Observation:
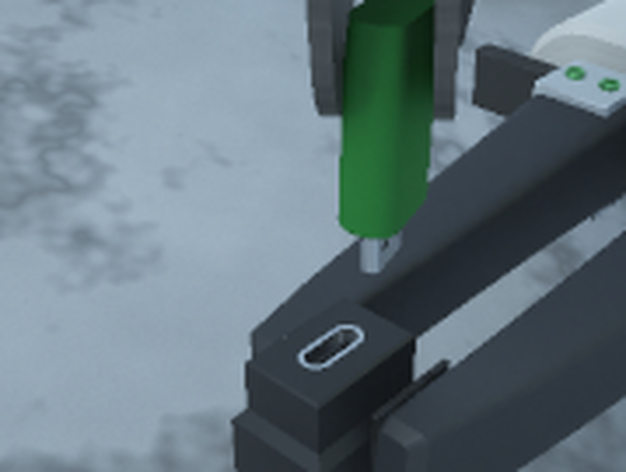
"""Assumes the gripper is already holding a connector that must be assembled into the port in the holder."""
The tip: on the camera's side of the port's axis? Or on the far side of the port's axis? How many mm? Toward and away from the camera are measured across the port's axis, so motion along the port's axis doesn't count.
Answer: 4.4 mm to the far side
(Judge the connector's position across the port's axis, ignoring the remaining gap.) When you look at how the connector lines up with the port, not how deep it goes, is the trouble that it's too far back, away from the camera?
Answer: Yes
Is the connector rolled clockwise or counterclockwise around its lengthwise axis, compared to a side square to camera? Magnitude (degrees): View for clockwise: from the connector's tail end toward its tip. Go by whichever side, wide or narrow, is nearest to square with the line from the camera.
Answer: 22° clockwise
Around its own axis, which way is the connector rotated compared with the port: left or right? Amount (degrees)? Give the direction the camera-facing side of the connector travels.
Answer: 17° right
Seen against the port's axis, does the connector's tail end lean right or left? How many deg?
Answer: 2° right
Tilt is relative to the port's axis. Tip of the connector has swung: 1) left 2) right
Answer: 1
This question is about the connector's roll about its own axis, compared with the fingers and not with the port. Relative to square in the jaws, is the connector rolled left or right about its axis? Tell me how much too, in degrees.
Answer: 20° left
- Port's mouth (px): (331,346)
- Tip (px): (380,258)
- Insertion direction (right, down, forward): [-0.03, 0.85, 0.52]
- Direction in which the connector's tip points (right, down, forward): [-0.06, 0.86, 0.50]
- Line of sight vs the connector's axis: 57°
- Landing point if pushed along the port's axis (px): (379,325)
